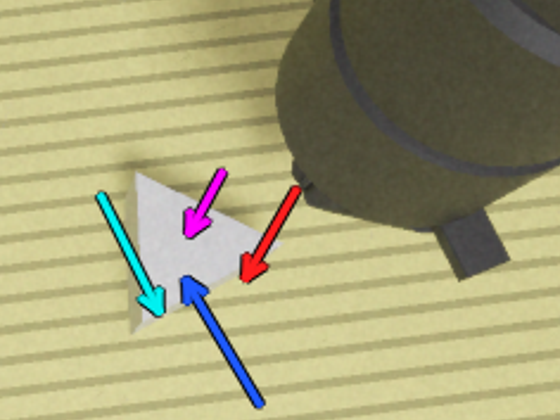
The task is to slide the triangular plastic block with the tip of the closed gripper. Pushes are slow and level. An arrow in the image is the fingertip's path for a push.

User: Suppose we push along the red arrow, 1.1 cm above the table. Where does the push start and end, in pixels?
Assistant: From (296, 189) to (245, 277)

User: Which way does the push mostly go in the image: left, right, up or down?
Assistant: down

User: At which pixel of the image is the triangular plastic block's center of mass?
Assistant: (178, 256)

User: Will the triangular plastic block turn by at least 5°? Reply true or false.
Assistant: true
